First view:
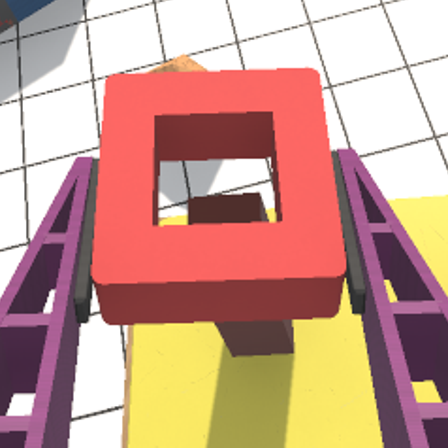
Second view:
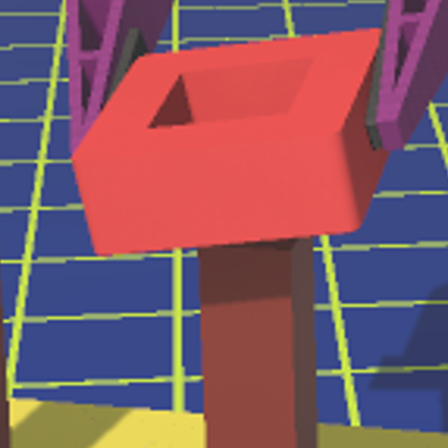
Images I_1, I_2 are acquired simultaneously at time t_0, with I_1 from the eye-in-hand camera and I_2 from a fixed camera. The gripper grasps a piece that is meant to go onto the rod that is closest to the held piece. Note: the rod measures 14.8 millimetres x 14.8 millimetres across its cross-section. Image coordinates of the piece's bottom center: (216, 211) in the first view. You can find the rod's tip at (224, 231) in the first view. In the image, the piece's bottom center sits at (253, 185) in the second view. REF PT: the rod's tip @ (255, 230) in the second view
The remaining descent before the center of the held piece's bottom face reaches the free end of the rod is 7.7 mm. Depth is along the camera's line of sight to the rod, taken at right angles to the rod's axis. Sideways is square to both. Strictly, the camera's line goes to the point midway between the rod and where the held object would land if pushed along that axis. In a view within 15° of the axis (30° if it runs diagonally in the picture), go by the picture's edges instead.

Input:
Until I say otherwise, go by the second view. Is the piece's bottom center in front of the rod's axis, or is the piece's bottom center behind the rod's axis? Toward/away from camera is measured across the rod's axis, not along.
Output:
In front
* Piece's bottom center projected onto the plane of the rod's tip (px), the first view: (223, 227)
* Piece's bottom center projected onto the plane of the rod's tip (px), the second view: (255, 232)
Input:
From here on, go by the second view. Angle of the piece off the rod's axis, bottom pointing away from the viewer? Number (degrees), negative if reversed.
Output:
3
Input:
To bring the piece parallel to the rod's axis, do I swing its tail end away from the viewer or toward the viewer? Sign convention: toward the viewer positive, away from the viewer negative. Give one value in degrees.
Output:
-3
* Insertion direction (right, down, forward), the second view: [0.02, 0.95, 0.31]
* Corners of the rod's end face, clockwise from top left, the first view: (187, 197), (260, 191), (263, 266), (186, 272)
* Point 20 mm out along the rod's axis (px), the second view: (252, 109)
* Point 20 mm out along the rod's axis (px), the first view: (205, 187)
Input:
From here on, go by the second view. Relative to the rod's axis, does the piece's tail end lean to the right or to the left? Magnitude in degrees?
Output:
Left, 10 degrees
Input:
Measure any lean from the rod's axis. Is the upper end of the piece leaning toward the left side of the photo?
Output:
Yes
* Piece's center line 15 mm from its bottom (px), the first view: (215, 168)
